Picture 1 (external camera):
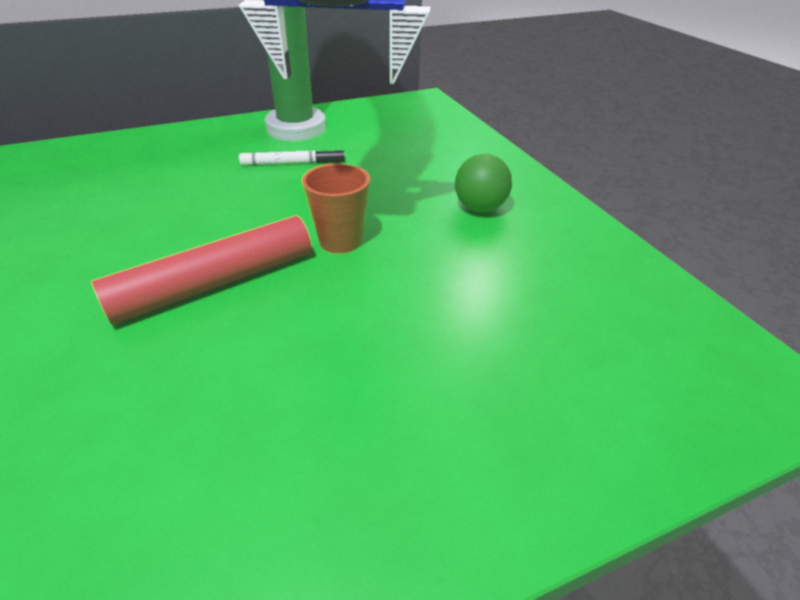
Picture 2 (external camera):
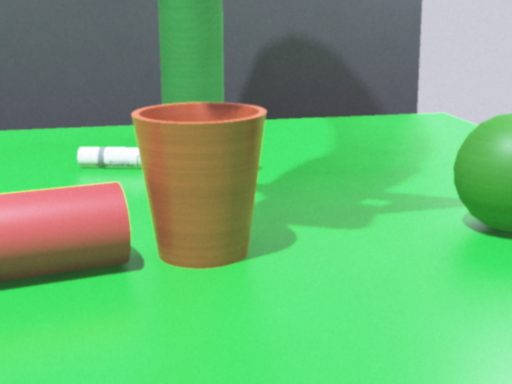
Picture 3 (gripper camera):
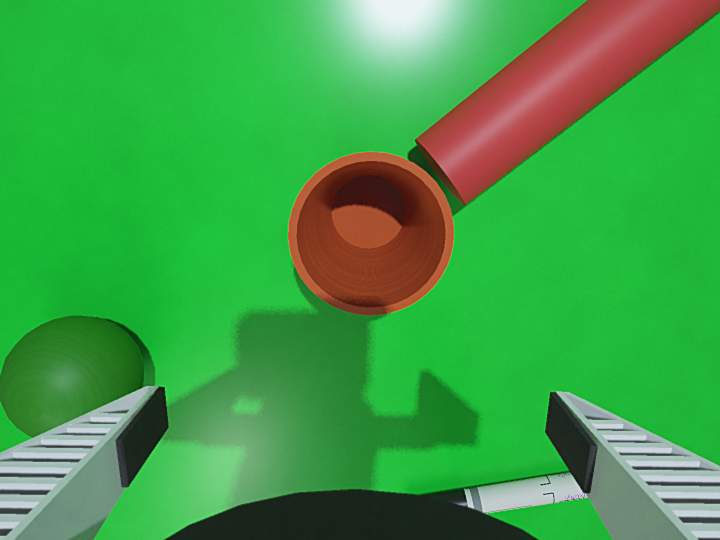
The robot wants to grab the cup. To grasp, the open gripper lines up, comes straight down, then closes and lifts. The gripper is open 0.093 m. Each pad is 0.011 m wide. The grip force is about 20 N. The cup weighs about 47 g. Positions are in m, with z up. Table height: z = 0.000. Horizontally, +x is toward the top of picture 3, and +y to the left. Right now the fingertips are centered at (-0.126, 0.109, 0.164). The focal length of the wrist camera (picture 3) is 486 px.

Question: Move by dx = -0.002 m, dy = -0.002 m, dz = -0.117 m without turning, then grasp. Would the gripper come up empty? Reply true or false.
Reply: true

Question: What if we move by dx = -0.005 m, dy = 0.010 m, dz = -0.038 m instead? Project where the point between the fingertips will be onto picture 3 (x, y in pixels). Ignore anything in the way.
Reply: (326, 359)

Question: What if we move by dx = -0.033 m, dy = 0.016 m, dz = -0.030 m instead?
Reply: (307, 449)

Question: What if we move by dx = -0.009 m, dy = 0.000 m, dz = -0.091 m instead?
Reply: (358, 315)

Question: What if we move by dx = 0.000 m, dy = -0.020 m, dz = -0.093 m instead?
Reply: (405, 294)
